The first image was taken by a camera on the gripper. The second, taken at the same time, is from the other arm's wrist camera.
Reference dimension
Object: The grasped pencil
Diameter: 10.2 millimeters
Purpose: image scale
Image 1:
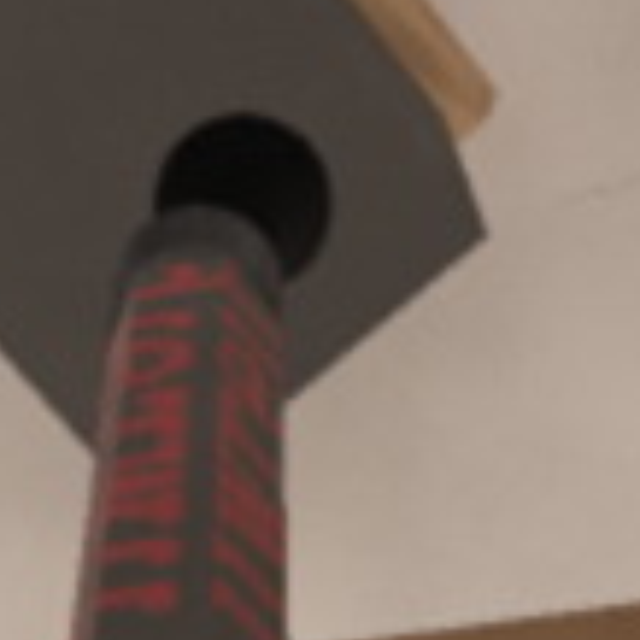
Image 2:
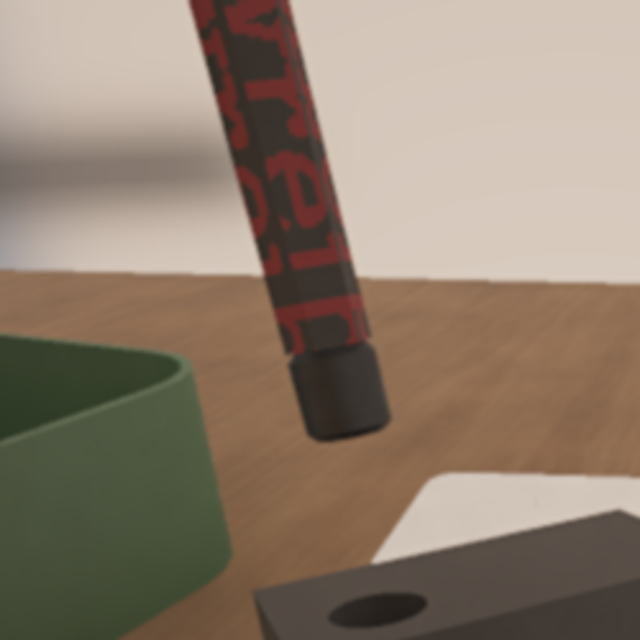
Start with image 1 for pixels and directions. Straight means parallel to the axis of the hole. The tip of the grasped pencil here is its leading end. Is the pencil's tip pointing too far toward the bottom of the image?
No
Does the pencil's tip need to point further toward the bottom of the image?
Yes
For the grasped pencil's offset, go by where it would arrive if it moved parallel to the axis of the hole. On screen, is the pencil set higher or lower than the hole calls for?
lower
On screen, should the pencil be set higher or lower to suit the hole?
higher
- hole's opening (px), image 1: (243, 205)
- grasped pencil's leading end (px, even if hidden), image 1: (198, 284)
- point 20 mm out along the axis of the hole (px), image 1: (241, 268)
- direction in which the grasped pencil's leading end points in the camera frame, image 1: [0.00, -0.51, 0.86]
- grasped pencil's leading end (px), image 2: (352, 434)
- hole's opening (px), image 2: (378, 609)
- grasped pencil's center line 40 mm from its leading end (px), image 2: (253, 54)
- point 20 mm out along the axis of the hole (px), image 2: (349, 449)
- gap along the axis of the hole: 21.3 mm
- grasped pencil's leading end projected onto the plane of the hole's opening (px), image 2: (381, 601)
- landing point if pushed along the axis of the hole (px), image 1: (204, 216)
